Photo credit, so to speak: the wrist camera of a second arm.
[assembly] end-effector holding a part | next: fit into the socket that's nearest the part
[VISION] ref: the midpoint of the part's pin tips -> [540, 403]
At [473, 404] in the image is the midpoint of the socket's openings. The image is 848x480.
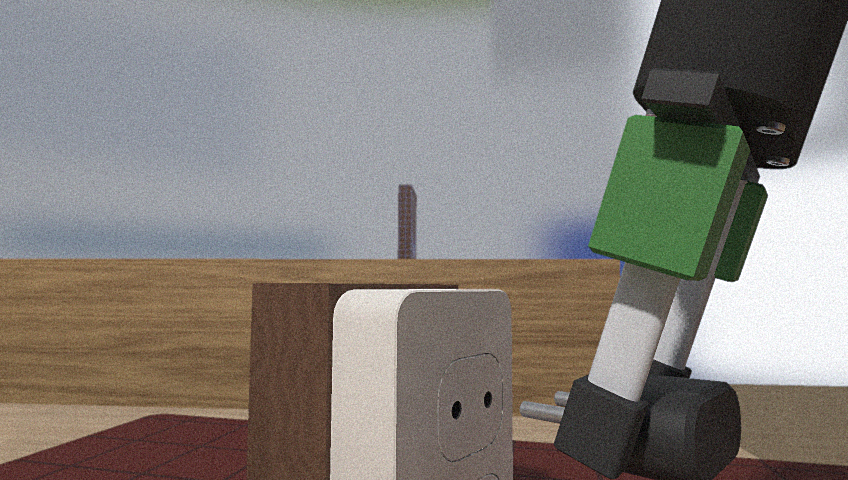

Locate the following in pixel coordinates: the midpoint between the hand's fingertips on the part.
[623, 430]

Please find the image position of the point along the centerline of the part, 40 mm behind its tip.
[686, 426]

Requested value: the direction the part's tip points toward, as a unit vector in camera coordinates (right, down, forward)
[-0.71, 0.08, 0.70]

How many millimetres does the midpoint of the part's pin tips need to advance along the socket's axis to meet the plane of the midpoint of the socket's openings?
24.6 mm

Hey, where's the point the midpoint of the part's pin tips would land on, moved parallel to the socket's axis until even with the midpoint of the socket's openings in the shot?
[471, 391]

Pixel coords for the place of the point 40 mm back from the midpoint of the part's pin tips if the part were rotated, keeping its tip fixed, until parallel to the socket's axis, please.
[691, 427]

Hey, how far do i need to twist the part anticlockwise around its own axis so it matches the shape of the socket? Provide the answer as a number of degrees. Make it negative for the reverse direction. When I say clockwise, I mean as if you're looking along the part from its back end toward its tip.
0

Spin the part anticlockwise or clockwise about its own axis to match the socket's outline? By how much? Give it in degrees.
0°

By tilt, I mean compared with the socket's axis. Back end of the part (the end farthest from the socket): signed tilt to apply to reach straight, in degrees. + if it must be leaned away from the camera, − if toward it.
6°

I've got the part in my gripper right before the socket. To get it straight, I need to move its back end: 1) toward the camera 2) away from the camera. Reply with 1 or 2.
2

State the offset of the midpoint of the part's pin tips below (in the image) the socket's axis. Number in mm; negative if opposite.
-3.9

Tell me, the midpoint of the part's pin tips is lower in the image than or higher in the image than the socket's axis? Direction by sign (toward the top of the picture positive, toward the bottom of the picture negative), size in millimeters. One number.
3.9

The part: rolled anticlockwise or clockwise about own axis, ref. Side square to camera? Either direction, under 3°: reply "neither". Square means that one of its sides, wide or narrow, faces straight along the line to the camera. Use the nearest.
Anticlockwise

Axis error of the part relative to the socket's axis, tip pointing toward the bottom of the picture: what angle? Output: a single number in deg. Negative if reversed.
0

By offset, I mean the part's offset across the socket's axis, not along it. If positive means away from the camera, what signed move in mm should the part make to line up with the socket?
+2.2 mm

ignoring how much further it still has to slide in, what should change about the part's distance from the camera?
make it farther
